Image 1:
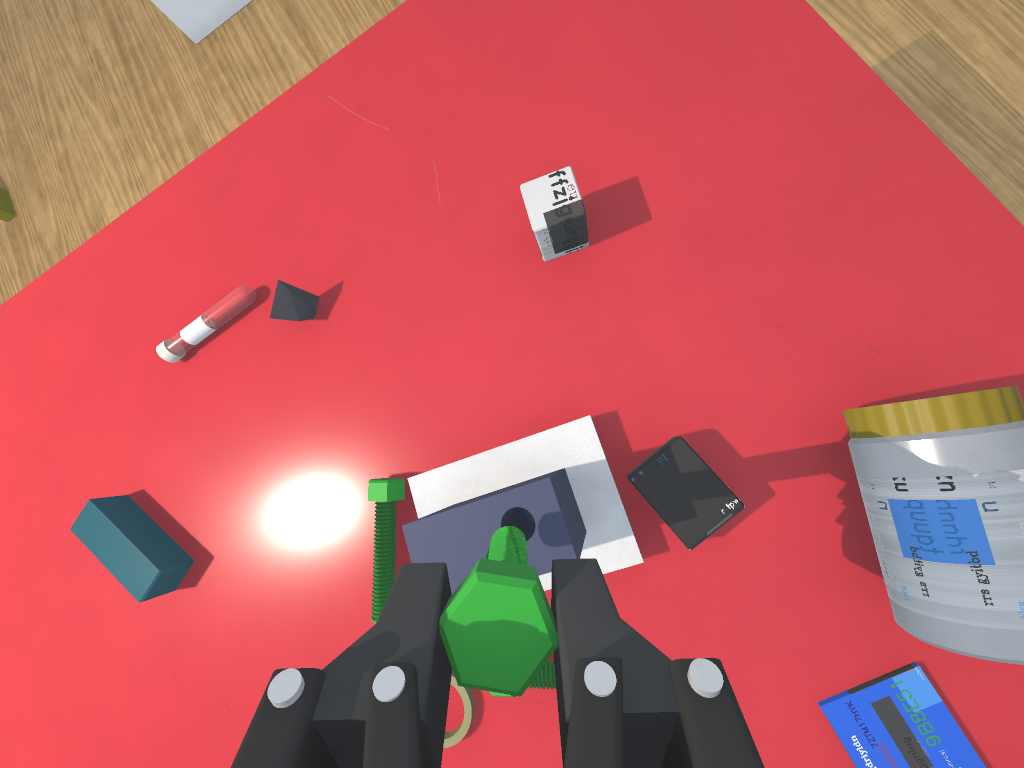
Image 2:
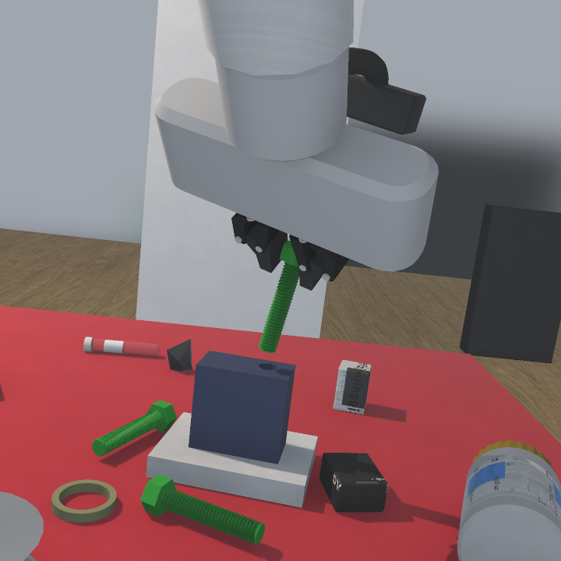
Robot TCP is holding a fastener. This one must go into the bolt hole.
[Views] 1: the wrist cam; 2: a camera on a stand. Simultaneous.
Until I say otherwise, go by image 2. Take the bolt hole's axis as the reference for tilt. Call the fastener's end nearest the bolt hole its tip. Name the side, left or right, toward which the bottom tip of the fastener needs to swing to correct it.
right
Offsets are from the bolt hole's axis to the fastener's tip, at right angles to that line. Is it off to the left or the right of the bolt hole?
left
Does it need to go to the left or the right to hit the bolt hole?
right
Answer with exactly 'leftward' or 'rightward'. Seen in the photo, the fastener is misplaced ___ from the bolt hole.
leftward
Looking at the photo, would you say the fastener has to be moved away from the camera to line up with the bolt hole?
Yes
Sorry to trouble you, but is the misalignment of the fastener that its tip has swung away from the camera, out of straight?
Yes
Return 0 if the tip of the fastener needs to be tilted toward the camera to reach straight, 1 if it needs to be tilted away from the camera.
0
